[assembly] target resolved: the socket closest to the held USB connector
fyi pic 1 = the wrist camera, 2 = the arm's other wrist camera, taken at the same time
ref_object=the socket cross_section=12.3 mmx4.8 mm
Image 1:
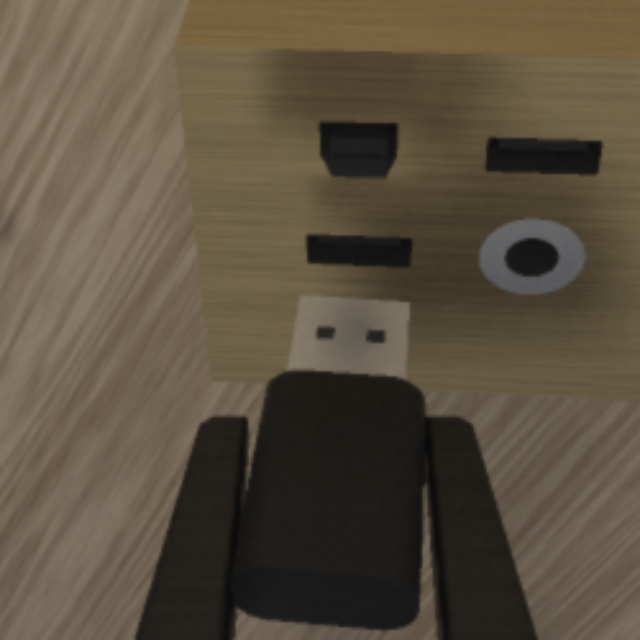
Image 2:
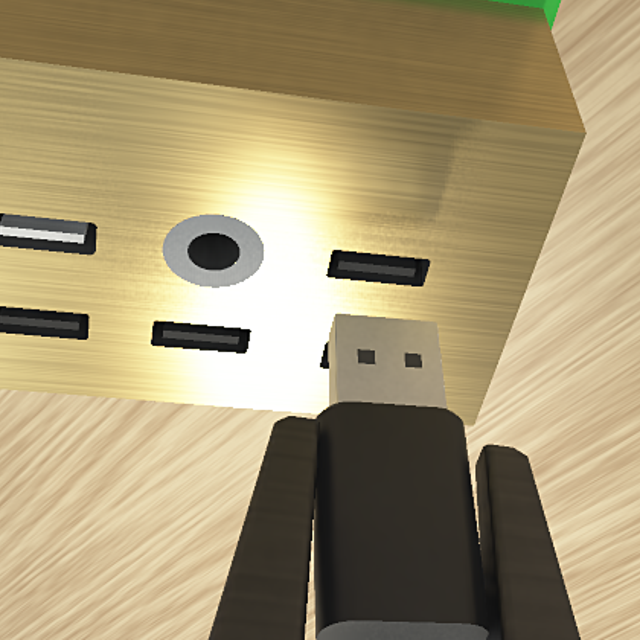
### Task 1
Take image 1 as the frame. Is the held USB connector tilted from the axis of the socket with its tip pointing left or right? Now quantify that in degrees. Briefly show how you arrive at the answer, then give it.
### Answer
Tip at (354,312)
30 mm back along its center line: (328,558)
If it were straight, that would be at (336,577)
The difference has a component of 8.8 px left
At about 11.61 px/mm, that's 8.8 / 11.61 = 0.8 mm
Its rear end leans asin(0.8 / 30) = 2° that way, so its tip points right
Final answer: right, 2°
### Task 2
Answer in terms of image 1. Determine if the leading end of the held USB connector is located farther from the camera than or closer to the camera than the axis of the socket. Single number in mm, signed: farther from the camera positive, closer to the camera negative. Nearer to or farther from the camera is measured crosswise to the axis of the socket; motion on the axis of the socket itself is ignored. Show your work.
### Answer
Image 1: tip at (354,312), socket at (358,251)
Image 2: tip at (382,328), socket at (378,268)
Let g be the gap along the axis, d the offset away from image 1's camera, and s the offset to the right in image 1
s ≈ 0.0 mm
In image 1 it looks 6.6 mm out along the axis: 0.7 g + 0.71 d = 6.6
In image 2 it looks 6.7 mm out along the axis: 0.71 g - 0.67 d - 0.2 s = 6.7
Solving: g = 9.4 mm, d = 0.0 mm
Final answer: 0.0
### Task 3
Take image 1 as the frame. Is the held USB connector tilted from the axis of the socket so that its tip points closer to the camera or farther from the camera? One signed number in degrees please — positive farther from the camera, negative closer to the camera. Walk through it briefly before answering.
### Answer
Tip at (354,312)
30 mm back along its center line: (328,558)
If it were straight, that would be at (336,577)
The difference has a component of 16.3 px closer to the camera
At about 6.6 px/mm, that's 16.3 / 6.6 = 2.5 mm
Its rear end leans asin(2.5 / 30) = 5° that way, so its tip points farther from the camera
Final answer: 5
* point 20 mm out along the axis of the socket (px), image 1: (349,392)
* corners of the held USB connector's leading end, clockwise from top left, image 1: (299,293), (409,300), (408,331), (300,324)
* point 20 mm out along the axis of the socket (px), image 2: (387,404)
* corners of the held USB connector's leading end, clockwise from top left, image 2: (335,311), (437,320), (428,344), (327,335)
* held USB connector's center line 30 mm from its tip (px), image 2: (400,596)
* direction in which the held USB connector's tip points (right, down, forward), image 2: [-0.07, -0.62, 0.78]
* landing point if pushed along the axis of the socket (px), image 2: (378,268)
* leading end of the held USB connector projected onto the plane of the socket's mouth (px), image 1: (358,250)
